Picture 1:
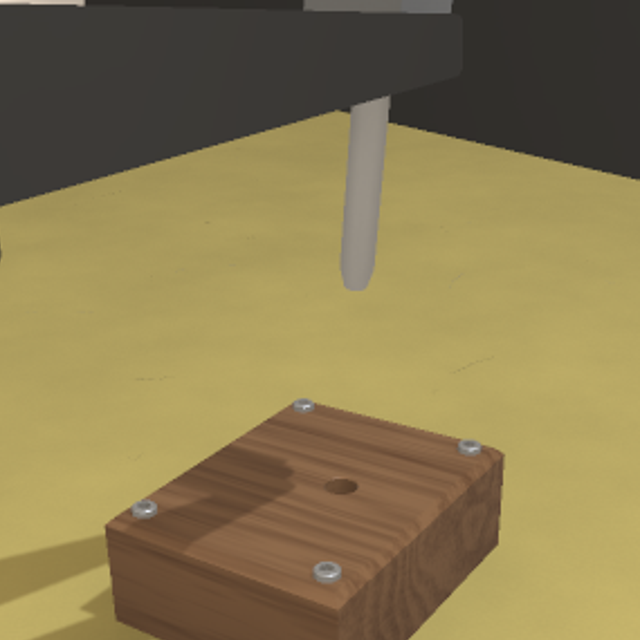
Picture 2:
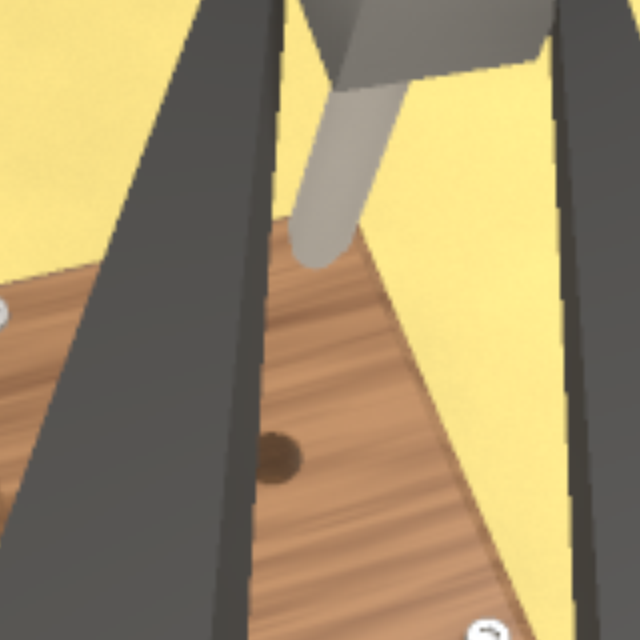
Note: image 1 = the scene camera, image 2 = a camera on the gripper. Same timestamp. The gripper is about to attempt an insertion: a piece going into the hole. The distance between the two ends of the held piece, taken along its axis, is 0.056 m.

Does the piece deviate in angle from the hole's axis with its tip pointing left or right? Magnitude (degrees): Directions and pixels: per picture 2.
Left, 9°

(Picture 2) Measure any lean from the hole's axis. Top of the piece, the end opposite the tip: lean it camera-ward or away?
Away
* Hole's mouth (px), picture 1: (341, 485)
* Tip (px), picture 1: (355, 285)
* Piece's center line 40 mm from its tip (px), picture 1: (374, 52)
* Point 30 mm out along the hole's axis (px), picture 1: (340, 342)
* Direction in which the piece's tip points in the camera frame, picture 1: [-0.02, 0.81, 0.59]
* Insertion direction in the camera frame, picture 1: [0.04, 0.89, 0.46]
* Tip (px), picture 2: (313, 250)
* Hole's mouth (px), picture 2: (271, 457)
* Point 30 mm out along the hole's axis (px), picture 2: (270, 316)
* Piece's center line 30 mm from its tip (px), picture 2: (379, 56)
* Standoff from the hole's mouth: 41.8 mm
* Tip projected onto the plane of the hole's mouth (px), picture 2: (308, 457)
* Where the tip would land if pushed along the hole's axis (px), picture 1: (354, 493)

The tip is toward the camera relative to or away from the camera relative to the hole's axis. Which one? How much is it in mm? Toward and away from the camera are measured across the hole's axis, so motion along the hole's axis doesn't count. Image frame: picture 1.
Toward, 3.0 mm

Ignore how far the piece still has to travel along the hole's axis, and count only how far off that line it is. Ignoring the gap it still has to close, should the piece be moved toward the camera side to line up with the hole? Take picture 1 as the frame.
No
